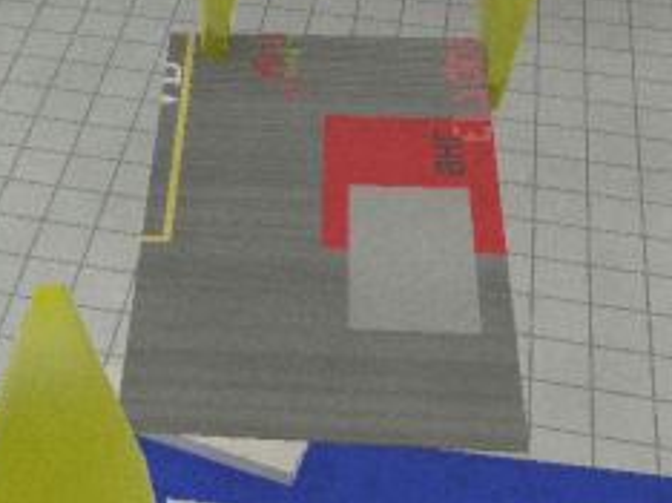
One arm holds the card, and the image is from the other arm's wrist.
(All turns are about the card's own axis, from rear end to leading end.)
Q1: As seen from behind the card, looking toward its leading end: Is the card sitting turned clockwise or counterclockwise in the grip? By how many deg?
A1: clockwise, 7.5 degrees

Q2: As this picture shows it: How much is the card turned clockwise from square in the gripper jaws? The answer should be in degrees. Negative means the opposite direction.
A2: -7.5

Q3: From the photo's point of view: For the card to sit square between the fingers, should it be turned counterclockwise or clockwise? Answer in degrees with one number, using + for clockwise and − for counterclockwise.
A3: +7.5

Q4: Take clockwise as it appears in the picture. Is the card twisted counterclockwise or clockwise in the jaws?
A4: counterclockwise
